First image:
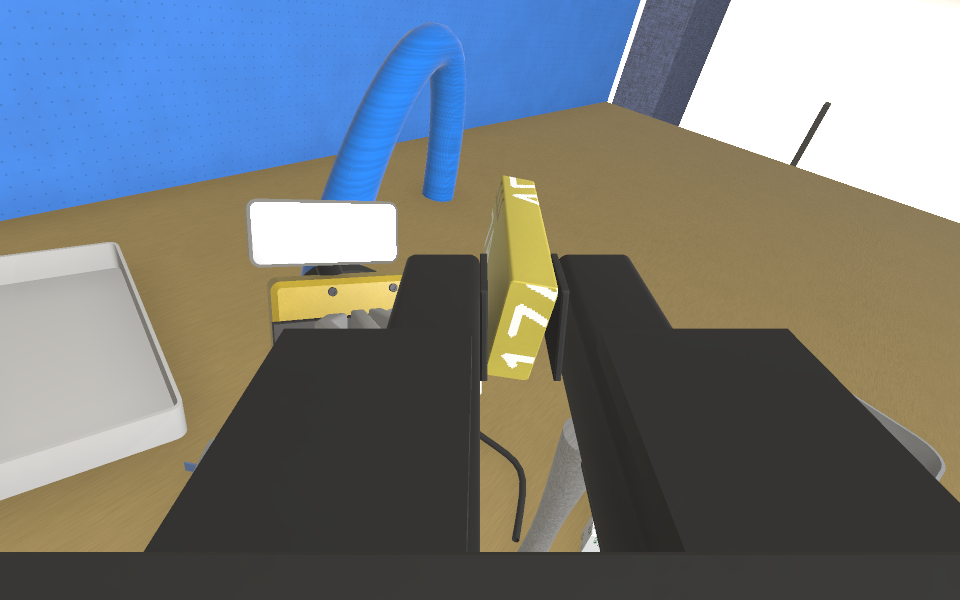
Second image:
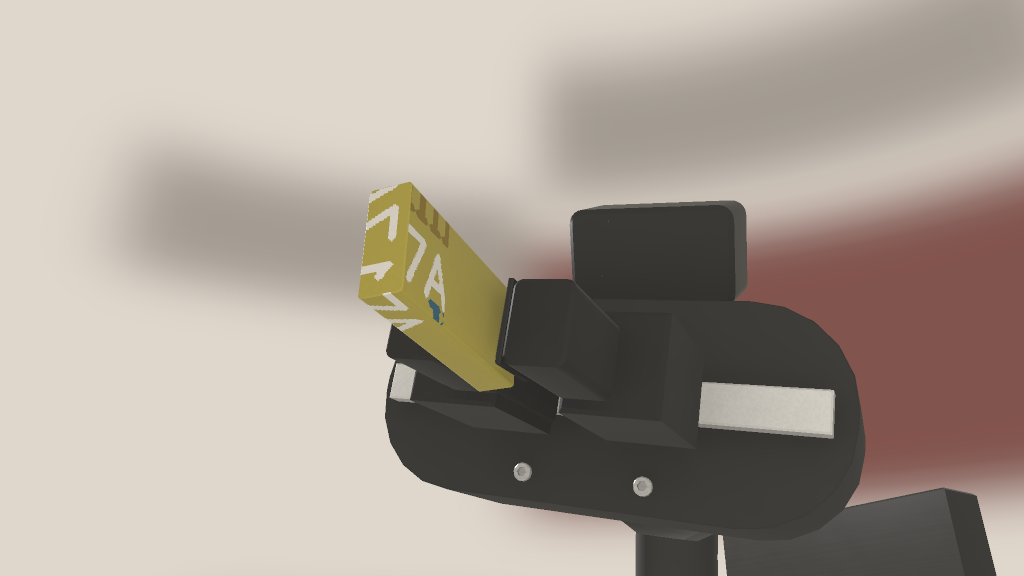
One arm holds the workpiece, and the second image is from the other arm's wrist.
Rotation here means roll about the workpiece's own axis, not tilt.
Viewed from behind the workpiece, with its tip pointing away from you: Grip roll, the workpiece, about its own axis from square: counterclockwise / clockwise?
Clockwise

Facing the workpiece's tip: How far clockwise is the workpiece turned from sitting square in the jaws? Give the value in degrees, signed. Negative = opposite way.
-11
